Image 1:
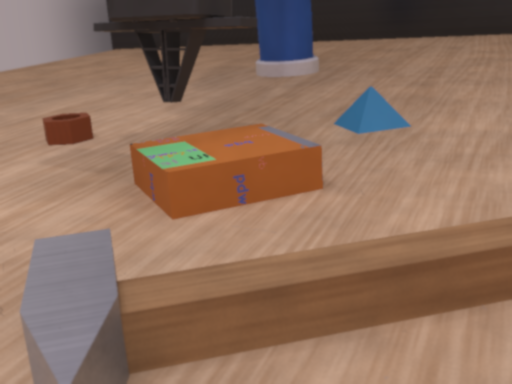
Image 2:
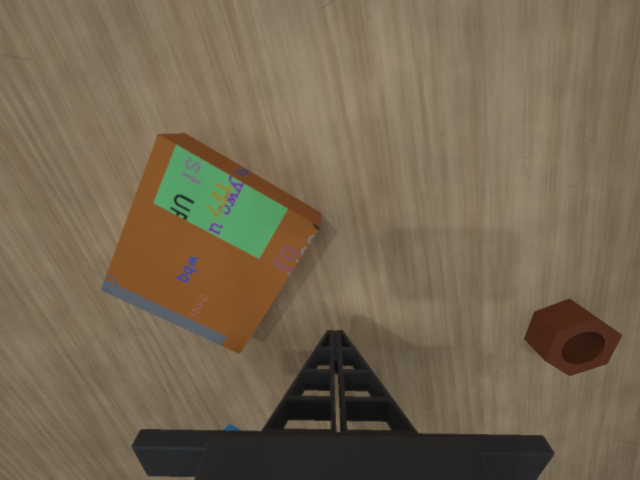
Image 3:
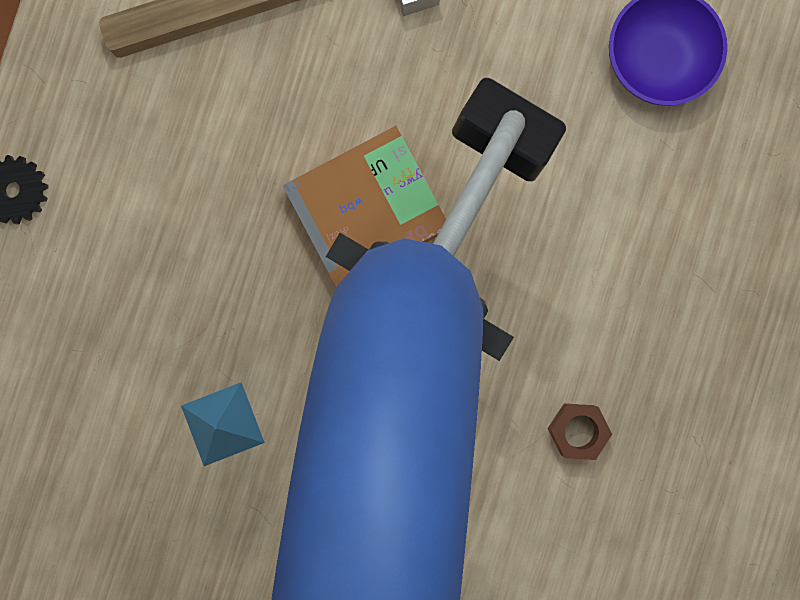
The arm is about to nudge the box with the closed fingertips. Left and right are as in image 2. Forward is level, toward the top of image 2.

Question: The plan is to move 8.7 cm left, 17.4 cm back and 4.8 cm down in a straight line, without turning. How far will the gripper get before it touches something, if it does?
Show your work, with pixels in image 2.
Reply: Path of the gripper's tip: [334, 337] to [230, 458]
Height above the table: 4.4 cm to -0.4 cm
After 15.4 cm, a finger hits the pyramid at [241, 444].
Answer: About 15.4 cm
